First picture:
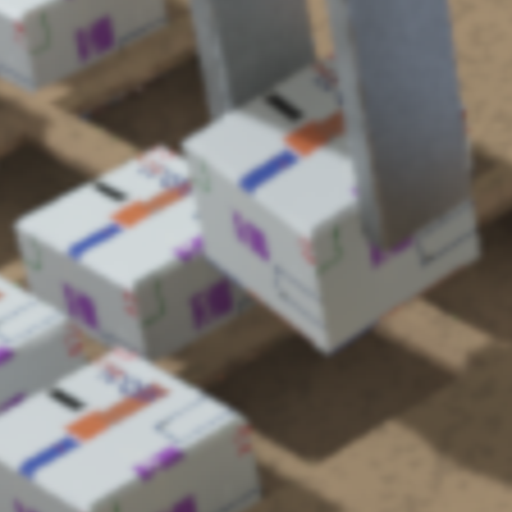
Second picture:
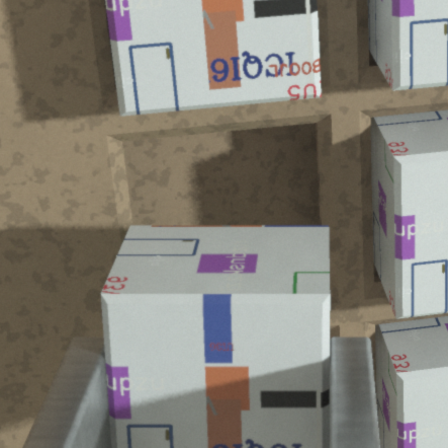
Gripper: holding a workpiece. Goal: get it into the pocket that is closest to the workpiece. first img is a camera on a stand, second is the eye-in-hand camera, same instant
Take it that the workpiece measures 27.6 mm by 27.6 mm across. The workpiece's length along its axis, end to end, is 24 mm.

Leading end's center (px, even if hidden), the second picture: (232, 312)

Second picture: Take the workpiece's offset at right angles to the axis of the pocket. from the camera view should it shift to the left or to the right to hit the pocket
to the right

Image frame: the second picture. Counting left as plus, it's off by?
1.5 mm

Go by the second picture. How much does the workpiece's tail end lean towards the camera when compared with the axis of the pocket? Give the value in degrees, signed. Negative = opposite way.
7

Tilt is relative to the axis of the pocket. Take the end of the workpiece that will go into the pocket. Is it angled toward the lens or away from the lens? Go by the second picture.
Away from the lens
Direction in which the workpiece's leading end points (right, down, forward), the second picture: [-0.01, -0.33, 0.94]
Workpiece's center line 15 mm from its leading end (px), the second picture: (224, 363)
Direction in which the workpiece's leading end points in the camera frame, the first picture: [0.00, 0.65, 0.76]
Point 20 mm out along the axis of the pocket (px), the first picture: (305, 256)
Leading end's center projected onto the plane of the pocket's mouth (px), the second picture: (224, 255)

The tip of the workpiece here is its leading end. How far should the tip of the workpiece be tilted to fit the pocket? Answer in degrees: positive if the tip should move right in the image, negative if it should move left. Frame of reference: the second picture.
-8°

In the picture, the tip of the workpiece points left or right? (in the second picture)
right

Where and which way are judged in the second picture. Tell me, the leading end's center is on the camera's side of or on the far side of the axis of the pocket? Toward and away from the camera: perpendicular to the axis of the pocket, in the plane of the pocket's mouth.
Far side

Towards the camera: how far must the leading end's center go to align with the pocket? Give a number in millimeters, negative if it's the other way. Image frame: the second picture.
5.5

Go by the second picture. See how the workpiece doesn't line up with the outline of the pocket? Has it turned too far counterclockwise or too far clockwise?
clockwise

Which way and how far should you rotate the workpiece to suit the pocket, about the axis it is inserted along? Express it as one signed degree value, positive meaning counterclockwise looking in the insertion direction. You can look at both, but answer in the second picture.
+3°
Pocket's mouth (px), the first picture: (324, 371)
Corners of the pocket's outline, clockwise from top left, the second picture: (121, 146), (318, 127), (326, 293), (143, 314)
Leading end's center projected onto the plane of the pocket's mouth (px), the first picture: (358, 357)
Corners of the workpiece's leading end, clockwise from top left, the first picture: (216, 262), (354, 174), (470, 260), (331, 352)
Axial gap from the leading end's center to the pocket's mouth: 16.7 mm
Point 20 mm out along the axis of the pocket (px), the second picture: (239, 290)
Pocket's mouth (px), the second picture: (228, 223)
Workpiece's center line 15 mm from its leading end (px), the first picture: (330, 184)
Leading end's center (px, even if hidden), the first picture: (343, 261)
